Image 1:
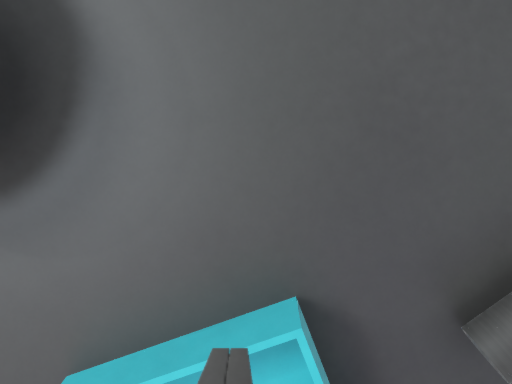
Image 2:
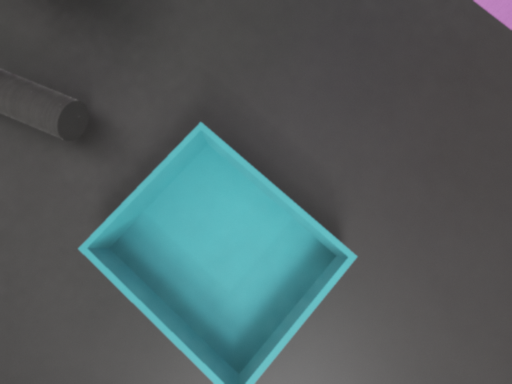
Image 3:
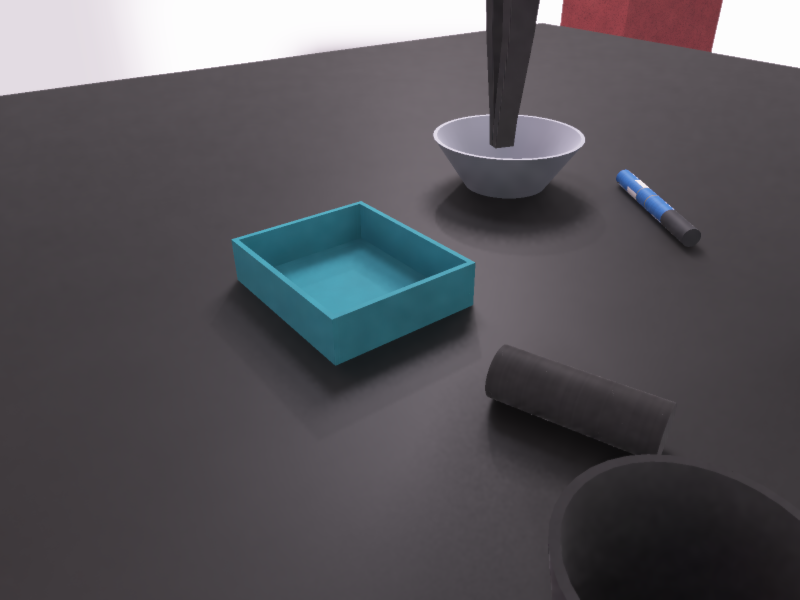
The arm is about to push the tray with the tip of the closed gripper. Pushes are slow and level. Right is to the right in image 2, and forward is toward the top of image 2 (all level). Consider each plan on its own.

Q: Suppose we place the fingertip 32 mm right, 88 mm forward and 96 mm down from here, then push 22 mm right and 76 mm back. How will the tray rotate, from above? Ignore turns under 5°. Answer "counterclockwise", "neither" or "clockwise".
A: counterclockwise

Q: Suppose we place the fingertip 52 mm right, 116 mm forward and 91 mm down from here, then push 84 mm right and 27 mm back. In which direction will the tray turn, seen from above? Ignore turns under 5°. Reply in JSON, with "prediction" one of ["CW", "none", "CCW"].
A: {"prediction": "CW"}

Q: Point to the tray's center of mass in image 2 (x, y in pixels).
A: (221, 252)

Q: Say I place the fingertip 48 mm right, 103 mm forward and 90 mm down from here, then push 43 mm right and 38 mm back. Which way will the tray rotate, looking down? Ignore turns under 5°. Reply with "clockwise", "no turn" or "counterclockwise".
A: clockwise

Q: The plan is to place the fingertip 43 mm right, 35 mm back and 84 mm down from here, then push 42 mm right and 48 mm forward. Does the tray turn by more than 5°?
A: No

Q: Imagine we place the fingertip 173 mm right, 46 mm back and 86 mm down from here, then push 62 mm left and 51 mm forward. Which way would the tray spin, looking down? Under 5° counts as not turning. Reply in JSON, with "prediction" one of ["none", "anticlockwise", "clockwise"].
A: {"prediction": "clockwise"}

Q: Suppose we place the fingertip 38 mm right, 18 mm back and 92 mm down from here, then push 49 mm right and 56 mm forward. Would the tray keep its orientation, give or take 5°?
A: No.

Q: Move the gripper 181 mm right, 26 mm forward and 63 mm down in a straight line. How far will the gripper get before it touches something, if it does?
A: All the way

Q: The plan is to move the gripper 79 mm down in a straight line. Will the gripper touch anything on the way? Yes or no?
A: No
